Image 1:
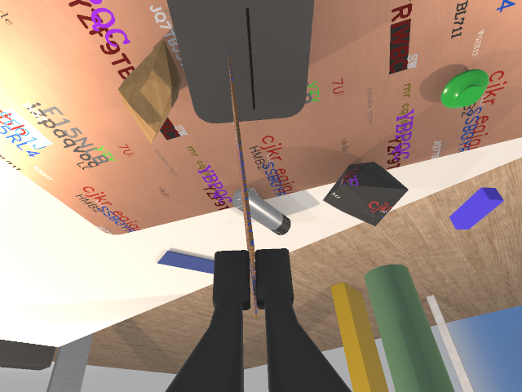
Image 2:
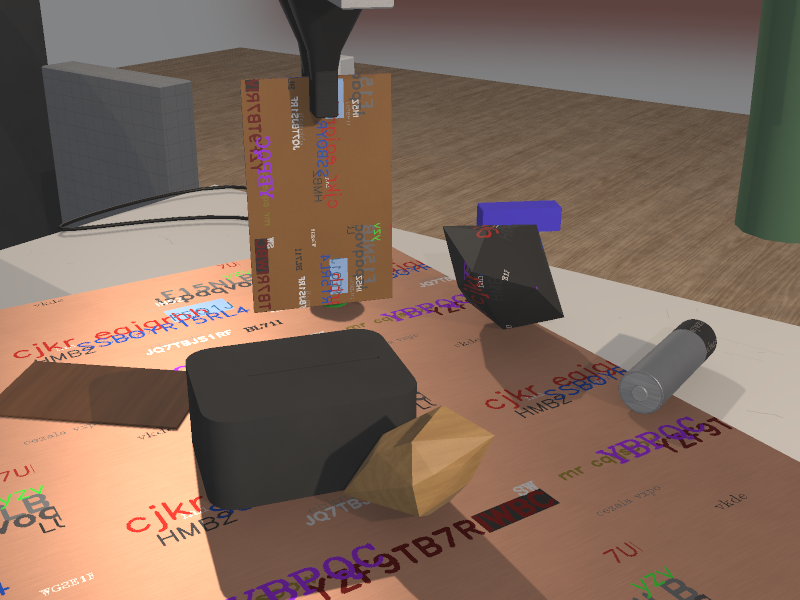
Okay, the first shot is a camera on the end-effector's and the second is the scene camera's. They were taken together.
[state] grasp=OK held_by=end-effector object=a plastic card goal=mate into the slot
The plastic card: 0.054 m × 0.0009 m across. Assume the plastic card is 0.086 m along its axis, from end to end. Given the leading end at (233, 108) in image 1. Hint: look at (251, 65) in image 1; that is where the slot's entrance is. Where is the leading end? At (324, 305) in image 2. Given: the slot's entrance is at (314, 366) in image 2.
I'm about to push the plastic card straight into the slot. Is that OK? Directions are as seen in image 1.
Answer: No. Tilt the plastic card's rear end 3° left, pivoting on its leading end. Roll it 2° counterclockwise, as seen from its rear end. Shift the plastic card 10.0 mm right and 2.4 mm closer to the camera. Then guide it straight in.
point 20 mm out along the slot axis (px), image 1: (253, 88)
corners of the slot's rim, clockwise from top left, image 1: (246, 10), (249, 10), (255, 108), (253, 108)
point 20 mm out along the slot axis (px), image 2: (313, 320)
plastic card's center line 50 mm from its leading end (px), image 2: (320, 176)
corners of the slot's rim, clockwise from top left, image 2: (249, 374), (375, 356), (376, 357), (250, 376)
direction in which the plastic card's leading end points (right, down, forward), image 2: [0.00, 0.94, 0.35]
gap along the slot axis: 30.6 mm
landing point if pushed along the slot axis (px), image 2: (326, 376)
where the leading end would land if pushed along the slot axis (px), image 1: (232, 71)
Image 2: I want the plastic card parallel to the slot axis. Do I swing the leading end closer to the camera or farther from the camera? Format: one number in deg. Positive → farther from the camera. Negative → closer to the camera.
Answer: +3
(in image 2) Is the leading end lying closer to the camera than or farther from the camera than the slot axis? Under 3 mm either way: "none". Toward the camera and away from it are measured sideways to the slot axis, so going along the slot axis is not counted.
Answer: closer
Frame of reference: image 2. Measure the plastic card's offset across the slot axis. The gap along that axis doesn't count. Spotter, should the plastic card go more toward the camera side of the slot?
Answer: No
